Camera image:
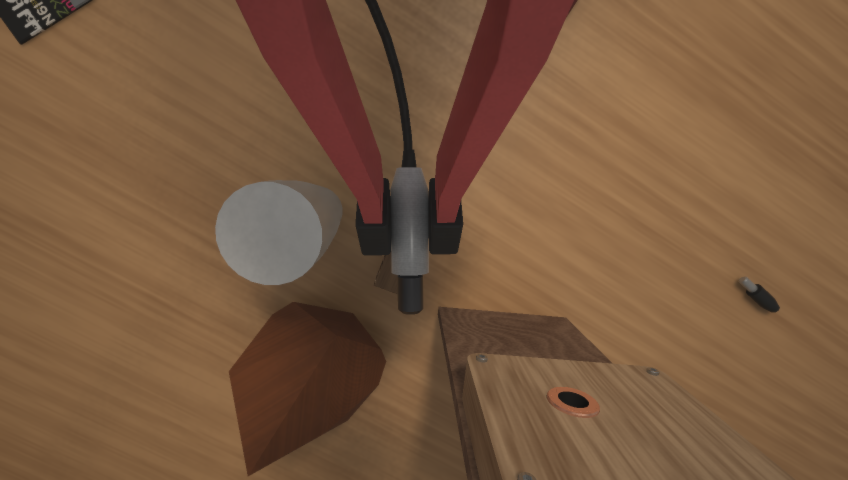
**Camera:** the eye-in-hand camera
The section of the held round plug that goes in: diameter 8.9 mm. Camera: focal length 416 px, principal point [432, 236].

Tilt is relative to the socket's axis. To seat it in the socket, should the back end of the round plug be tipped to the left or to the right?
right

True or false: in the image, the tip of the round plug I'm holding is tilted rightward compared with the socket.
True

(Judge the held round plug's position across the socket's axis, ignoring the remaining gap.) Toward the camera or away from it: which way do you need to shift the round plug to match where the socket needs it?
Toward

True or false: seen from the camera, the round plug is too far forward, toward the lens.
False
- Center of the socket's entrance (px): [573, 399]
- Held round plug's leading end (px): [410, 312]
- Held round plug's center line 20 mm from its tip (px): [410, 254]
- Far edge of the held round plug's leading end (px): [412, 309]
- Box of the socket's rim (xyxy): [557, 391, 589, 408]
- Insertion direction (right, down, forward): [-0.11, 0.98, 0.16]
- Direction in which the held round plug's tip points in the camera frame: [0.01, 0.99, 0.10]
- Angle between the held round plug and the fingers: 53.7°
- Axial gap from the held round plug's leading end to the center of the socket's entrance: 17.7 mm
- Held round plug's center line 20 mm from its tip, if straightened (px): [416, 255]
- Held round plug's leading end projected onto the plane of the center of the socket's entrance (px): [405, 359]
